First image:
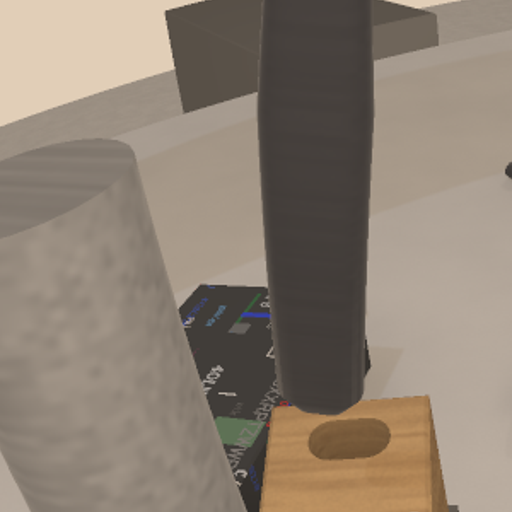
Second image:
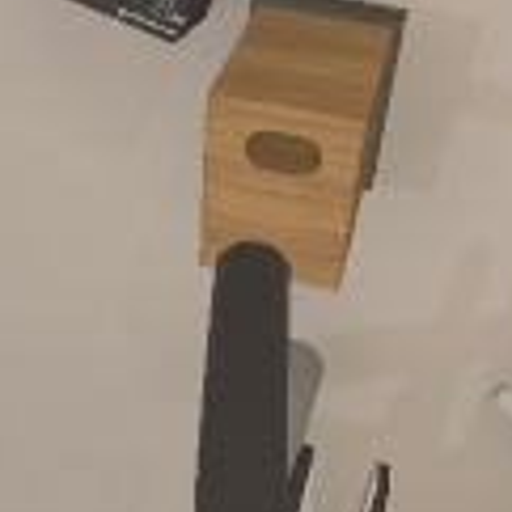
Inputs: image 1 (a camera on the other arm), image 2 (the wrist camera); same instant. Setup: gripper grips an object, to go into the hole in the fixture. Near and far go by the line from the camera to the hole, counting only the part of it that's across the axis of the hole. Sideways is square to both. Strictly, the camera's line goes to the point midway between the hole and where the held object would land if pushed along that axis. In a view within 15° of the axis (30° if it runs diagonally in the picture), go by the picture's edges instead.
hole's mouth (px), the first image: (348, 438)
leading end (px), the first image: (321, 403)
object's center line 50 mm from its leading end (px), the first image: (315, 133)
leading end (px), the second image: (254, 250)
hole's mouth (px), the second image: (283, 153)
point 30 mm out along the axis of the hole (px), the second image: (246, 252)
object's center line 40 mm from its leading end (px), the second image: (243, 432)
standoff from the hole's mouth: 20 mm
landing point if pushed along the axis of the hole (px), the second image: (277, 187)
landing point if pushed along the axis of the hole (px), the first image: (344, 475)
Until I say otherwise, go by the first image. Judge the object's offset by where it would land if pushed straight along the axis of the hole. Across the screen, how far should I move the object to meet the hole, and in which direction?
3 mm to the right
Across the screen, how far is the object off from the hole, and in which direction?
3 mm to the left
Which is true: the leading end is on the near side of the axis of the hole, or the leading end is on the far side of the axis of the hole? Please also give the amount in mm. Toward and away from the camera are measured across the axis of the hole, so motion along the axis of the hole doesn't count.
near side, 8 mm
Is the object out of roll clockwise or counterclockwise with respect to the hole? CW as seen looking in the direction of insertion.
clockwise
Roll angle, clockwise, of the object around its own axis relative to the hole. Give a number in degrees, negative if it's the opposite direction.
6
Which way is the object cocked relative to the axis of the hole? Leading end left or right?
left
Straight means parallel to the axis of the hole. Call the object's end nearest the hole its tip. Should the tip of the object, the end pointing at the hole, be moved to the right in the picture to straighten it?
Yes
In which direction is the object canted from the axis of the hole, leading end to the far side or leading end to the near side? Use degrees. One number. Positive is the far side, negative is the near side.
5
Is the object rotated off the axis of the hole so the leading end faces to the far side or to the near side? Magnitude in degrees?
far side, 5 degrees
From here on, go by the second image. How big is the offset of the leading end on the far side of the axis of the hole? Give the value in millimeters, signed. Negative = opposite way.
8
